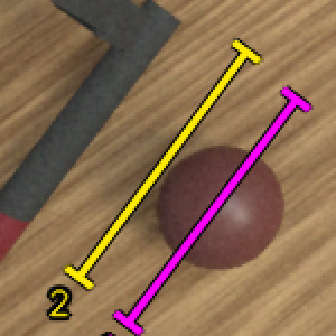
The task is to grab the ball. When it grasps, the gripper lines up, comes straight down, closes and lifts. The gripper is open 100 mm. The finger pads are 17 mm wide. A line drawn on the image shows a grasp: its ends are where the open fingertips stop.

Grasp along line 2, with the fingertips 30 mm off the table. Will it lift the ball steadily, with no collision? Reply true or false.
false
